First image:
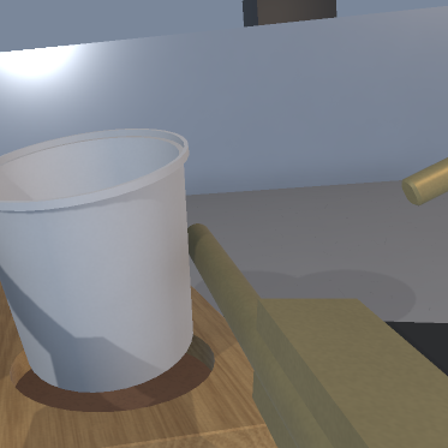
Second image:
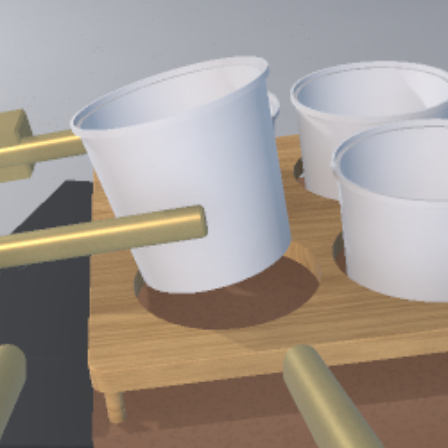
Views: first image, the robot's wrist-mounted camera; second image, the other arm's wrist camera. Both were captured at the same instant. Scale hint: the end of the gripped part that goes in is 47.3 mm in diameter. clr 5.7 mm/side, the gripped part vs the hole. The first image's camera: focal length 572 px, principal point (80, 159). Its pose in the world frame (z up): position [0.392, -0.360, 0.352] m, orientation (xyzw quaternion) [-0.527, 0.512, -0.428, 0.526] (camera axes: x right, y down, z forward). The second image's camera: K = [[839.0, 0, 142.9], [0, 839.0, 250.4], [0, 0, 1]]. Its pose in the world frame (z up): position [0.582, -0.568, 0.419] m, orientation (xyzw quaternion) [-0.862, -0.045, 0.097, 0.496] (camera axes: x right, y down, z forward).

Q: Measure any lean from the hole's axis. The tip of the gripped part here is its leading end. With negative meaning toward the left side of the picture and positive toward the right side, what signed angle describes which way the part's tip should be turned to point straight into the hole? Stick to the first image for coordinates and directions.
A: -5°

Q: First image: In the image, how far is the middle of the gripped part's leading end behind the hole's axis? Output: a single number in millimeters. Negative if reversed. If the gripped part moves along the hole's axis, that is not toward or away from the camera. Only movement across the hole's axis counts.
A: -2.6

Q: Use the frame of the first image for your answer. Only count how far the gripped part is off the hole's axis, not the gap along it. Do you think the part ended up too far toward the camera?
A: Yes

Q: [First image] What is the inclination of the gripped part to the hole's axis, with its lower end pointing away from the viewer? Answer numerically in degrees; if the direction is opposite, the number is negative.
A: 11

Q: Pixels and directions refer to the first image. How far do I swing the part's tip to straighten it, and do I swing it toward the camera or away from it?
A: 11°, toward the camera
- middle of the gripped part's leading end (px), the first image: (109, 336)
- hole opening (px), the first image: (111, 358)
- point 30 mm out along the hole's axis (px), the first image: (102, 257)
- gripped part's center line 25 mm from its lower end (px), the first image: (93, 256)
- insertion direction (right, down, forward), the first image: [0.09, 0.99, 0.08]
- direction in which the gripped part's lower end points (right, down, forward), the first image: [0.18, 0.95, 0.26]
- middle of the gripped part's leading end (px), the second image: (215, 254)
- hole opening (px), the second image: (226, 275)
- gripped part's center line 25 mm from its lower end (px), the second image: (193, 180)
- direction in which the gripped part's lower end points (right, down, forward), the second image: [0.30, 0.88, 0.37]
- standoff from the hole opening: 7.8 mm
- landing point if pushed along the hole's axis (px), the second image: (217, 275)
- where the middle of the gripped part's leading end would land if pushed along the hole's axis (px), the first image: (111, 362)

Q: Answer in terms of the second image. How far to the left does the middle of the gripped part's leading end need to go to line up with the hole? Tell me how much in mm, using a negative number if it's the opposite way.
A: -2.6

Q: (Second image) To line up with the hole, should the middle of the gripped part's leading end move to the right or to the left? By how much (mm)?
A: right, 2.6 mm
